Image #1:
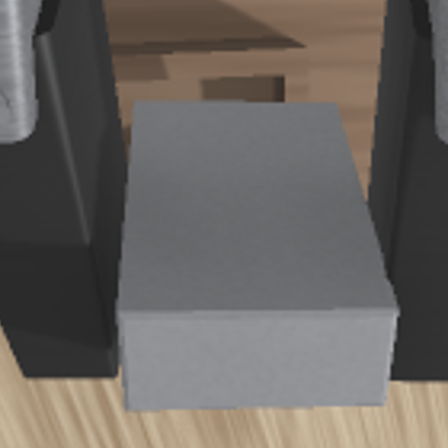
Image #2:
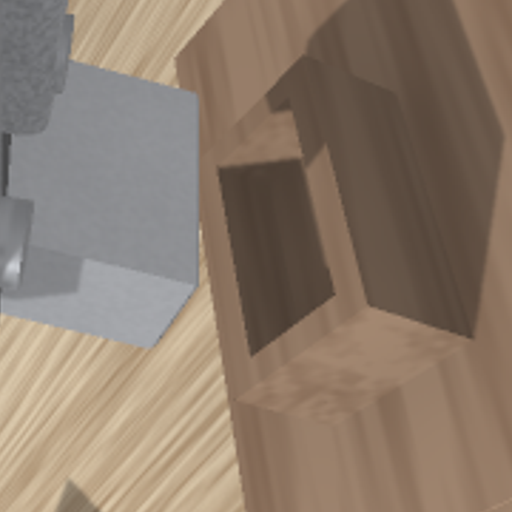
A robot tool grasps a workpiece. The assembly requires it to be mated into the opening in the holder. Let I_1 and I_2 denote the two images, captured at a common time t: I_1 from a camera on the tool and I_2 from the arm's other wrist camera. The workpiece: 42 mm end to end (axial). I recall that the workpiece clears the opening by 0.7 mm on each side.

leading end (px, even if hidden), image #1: (235, 142)
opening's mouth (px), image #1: (191, 127)
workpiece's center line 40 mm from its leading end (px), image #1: (256, 350)
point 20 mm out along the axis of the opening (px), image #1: (216, 164)
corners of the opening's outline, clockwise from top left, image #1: (89, 83), (285, 74), (286, 168), (98, 180)
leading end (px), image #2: (179, 219)
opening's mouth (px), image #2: (269, 224)
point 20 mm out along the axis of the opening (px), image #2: (90, 162)
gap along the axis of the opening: 11.2 mm
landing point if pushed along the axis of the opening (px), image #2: (277, 252)
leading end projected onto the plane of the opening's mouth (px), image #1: (220, 123)
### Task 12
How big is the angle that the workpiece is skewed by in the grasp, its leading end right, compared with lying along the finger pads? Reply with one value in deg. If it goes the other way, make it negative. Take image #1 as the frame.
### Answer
-5
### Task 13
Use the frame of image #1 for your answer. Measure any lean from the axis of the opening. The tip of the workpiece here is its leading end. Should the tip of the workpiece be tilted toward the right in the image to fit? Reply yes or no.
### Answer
no
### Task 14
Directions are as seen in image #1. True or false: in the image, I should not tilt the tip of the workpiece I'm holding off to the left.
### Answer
False
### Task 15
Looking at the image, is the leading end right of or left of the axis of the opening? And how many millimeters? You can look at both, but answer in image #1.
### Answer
right, 3.6 mm
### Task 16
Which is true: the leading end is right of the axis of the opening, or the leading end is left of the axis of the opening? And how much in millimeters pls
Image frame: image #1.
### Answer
right, 3.6 mm
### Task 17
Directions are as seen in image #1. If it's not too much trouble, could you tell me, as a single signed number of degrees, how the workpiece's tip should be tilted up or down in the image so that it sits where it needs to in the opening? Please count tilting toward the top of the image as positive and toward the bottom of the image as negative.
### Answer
-13°
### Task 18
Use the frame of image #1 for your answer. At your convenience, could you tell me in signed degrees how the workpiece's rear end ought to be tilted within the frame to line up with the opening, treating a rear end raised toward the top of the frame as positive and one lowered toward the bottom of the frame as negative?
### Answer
+13°
